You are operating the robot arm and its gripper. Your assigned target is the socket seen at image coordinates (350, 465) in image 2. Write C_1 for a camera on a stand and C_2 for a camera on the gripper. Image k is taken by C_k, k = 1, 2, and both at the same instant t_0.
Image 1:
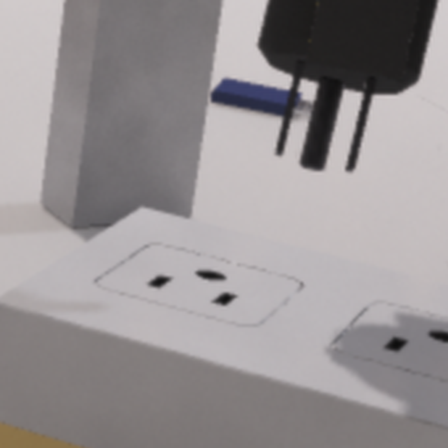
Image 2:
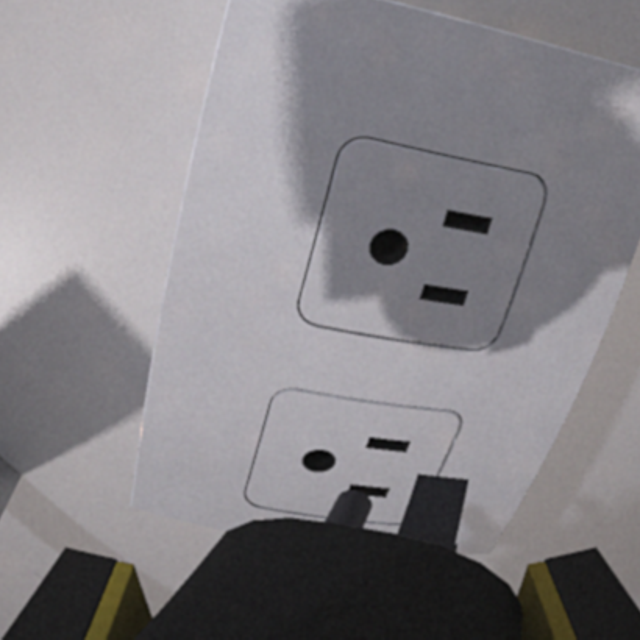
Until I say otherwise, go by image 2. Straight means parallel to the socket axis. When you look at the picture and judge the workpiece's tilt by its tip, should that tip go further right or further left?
The tip should go further left.
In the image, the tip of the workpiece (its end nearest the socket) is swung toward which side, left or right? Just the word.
right
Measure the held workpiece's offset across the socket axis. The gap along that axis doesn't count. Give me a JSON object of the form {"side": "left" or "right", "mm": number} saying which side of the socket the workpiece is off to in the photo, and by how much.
{"side": "right", "mm": 6.3}
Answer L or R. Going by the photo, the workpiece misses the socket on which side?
R
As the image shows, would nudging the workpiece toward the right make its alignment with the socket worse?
Yes
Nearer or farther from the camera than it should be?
nearer
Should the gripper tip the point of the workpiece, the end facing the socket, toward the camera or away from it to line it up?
Toward the camera
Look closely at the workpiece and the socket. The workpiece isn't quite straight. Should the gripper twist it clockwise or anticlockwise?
clockwise
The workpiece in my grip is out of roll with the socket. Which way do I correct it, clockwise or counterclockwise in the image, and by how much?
Clockwise, by 14°.
